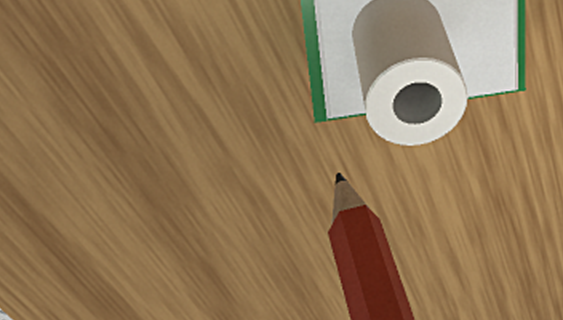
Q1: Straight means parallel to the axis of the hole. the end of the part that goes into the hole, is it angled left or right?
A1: left
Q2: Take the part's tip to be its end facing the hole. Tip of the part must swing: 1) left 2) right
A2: 2
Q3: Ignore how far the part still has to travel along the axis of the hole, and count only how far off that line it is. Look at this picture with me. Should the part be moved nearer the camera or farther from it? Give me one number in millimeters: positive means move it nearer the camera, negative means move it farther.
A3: -3 mm
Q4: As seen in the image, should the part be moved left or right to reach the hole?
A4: Right
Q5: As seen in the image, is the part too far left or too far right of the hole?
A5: Too far left
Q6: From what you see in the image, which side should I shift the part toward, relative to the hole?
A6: The right
